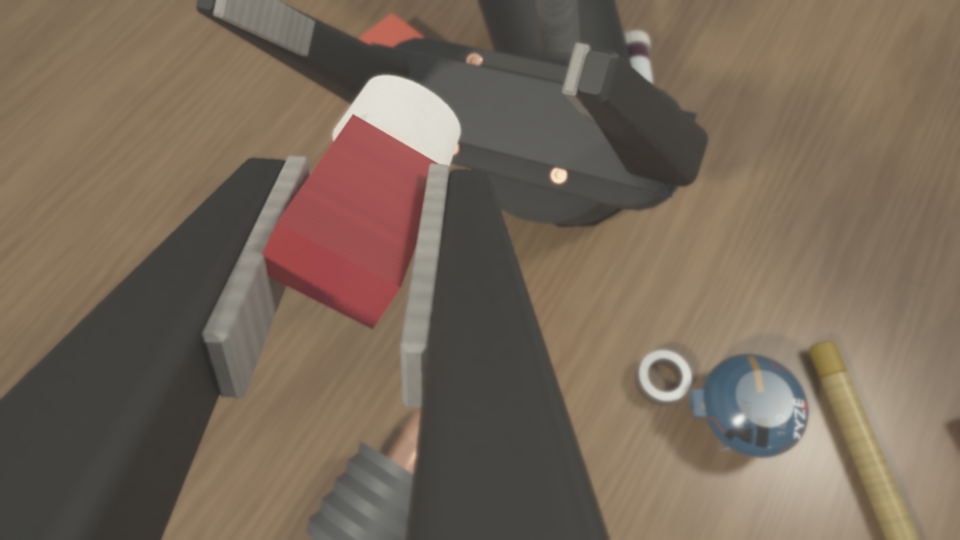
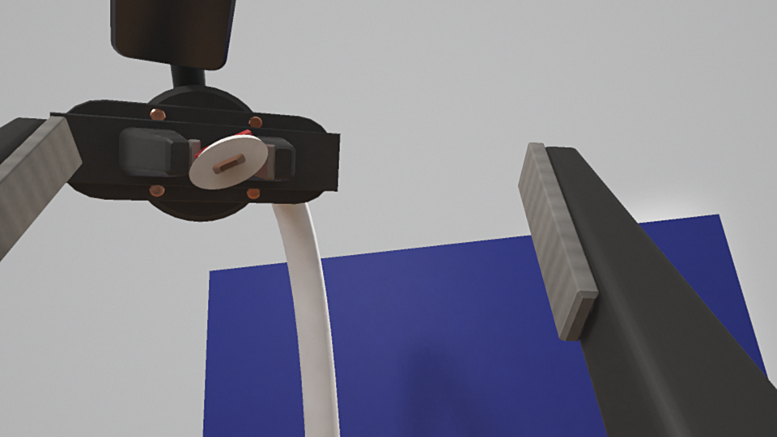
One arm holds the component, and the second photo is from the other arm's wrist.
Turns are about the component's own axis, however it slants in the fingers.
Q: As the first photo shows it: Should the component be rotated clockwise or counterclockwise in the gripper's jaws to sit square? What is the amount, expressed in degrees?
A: Counterclockwise, 28°
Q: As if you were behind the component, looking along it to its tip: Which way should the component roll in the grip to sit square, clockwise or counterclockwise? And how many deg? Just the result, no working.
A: Counterclockwise, 28°
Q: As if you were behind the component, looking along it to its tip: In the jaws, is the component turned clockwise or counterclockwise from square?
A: Clockwise
